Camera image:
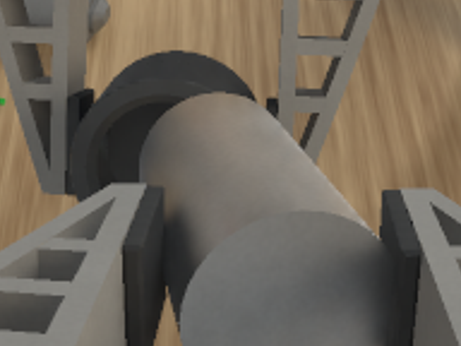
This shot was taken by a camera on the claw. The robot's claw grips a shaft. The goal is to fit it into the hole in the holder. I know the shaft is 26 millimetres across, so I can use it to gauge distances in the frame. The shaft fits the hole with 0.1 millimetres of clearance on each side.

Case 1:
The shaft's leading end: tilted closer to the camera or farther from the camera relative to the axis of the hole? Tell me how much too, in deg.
farther, 4°
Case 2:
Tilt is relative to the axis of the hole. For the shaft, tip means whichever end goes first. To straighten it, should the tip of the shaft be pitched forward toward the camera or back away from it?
The tip should be pitched forward toward the camera.
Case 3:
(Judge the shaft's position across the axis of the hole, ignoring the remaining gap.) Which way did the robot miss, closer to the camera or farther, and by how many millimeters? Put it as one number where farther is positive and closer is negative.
-8 mm
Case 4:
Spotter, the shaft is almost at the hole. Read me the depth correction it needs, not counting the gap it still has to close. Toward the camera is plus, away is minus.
-8 mm
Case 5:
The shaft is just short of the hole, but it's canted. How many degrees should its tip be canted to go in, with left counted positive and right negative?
-13°
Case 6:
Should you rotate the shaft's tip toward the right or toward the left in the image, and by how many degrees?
Toward the right, 13°
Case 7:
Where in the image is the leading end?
(215, 167)
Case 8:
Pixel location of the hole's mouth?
(164, 172)
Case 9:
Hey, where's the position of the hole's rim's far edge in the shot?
(146, 234)
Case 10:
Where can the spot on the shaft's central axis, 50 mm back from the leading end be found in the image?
(287, 303)
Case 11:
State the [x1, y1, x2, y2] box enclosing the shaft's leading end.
[139, 93, 290, 237]
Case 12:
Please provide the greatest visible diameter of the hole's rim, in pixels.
141 px
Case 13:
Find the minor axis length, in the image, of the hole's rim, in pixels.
131 px
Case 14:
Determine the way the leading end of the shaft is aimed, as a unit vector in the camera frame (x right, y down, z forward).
[-0.15, -0.19, 0.97]
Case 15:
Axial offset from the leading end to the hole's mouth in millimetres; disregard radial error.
12 mm
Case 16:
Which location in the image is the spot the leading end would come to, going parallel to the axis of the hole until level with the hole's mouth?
(220, 145)
